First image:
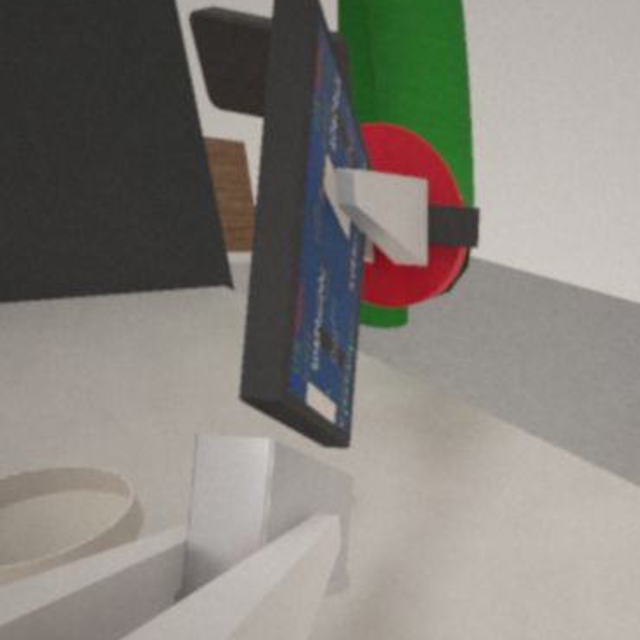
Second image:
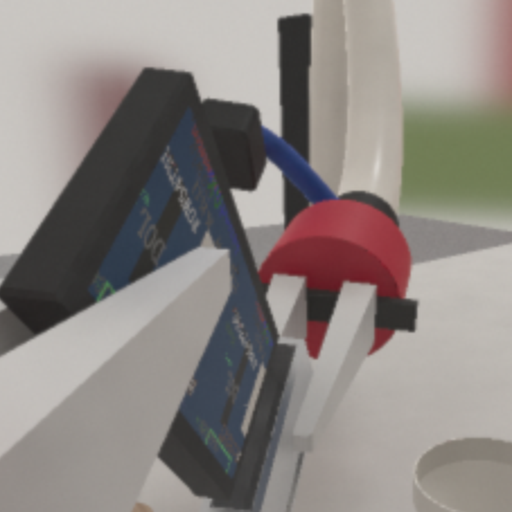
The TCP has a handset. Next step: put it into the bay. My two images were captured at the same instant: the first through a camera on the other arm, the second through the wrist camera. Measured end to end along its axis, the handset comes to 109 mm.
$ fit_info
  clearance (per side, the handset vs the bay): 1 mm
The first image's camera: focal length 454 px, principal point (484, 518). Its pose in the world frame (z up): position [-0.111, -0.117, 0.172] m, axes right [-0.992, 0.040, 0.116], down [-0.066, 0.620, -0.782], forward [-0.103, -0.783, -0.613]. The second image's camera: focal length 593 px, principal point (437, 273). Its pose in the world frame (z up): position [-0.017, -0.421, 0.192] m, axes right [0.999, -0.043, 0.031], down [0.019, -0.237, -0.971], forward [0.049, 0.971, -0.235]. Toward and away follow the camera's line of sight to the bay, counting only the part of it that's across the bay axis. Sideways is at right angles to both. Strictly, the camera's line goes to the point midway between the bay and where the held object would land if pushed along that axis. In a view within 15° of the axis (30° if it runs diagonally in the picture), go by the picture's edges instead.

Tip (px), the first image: (305, 430)
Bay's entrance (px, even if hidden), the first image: (292, 460)
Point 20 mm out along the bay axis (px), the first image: (298, 394)
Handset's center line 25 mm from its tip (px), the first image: (311, 349)
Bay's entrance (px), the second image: (256, 419)
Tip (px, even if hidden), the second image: (242, 410)
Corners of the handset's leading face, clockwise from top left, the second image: (253, 336), (276, 339), (228, 498), (201, 494)
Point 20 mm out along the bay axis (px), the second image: (244, 394)
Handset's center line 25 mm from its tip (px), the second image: (223, 376)
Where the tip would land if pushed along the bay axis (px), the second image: (248, 422)
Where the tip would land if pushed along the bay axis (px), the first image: (302, 461)
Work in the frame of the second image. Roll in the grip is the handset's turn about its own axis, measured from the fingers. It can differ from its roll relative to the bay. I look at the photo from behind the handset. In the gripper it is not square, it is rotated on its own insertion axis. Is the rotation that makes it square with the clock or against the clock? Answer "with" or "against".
against
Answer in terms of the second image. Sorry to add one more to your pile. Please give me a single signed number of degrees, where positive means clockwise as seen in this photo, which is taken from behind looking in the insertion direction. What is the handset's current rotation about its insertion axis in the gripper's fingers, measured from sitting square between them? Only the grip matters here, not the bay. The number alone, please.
2
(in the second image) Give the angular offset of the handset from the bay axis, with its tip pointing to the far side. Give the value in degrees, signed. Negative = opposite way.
0
